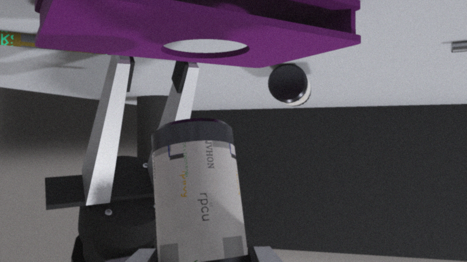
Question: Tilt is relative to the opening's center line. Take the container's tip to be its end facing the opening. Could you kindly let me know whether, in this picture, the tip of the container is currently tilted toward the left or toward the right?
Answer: The tip is tilted toward the left.
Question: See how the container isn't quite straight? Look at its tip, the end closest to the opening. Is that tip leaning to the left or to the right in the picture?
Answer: Left
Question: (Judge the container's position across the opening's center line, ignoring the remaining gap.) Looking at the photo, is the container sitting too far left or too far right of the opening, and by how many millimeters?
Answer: Too far left, 6.4 mm
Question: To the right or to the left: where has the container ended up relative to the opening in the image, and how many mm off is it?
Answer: To the left, 6.4 mm
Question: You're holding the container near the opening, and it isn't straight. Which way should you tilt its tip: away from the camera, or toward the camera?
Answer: toward
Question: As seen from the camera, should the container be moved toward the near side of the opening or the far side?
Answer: far
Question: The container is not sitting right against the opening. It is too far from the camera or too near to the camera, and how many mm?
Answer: Too near to the camera, by 18.3 mm.
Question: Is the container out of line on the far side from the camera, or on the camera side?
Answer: On the camera side, 18.3 mm.
